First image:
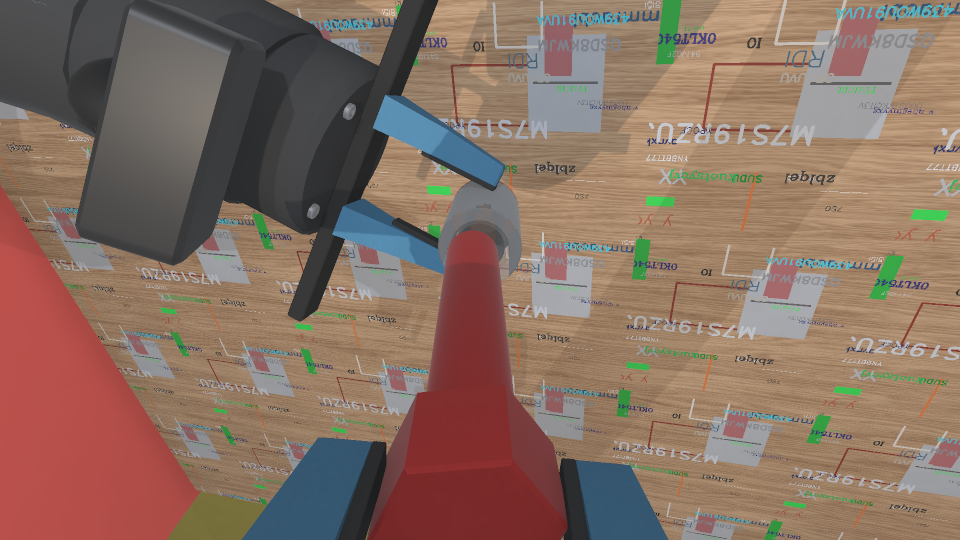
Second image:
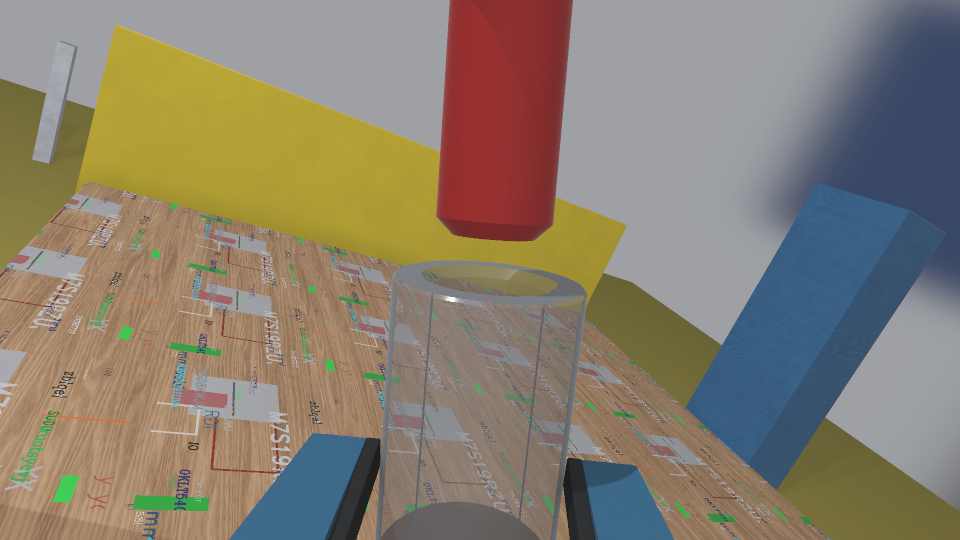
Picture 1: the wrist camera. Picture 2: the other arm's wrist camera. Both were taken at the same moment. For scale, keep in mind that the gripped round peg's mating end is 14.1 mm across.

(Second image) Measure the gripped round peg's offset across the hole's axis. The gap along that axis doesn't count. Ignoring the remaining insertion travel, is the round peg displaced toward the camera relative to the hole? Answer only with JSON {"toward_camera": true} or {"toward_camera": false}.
{"toward_camera": true}
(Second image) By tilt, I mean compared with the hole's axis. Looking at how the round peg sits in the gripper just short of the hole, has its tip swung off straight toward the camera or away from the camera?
Its tip has swung 3° toward the camera.
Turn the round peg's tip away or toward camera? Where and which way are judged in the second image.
away
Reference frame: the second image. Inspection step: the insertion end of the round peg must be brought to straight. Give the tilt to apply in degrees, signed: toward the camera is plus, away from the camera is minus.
-3°
